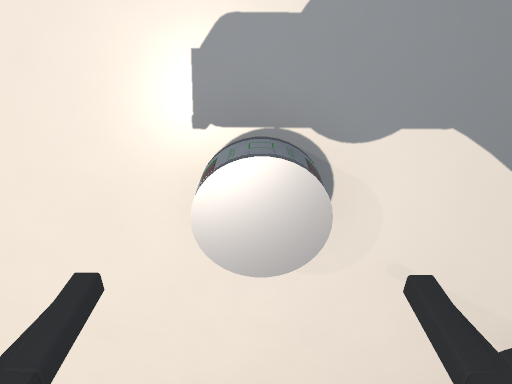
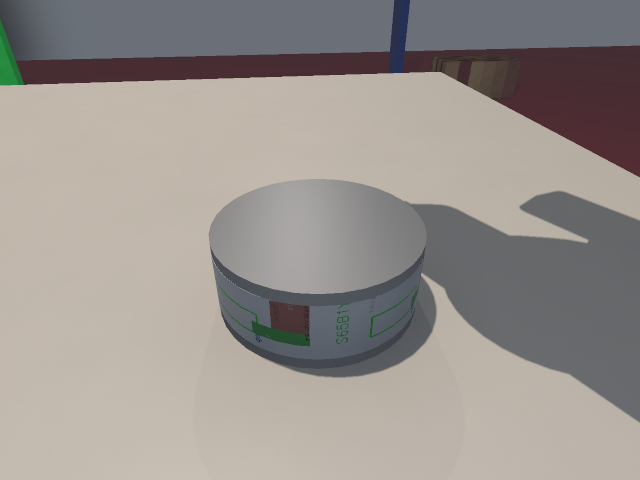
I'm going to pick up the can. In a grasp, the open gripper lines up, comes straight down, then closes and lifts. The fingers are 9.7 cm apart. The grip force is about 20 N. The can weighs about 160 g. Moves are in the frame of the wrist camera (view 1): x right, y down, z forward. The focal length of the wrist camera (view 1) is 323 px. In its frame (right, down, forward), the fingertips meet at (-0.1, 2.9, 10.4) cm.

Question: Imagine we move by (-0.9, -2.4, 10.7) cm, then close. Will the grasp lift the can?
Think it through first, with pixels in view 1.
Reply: Open fingertips: (167, 199) and (315, 201)
Their height above the table: 1.3 cm
Way in: a finger hits the can at (332, 216).
Answer: No

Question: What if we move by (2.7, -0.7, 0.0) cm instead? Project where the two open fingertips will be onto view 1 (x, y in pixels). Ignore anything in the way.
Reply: (187, 258) and (488, 260)

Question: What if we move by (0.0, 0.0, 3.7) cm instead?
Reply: (143, 257) and (365, 259)

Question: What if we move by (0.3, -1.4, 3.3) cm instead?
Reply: (147, 226) and (376, 228)

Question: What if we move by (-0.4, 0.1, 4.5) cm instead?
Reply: (139, 256) and (350, 258)
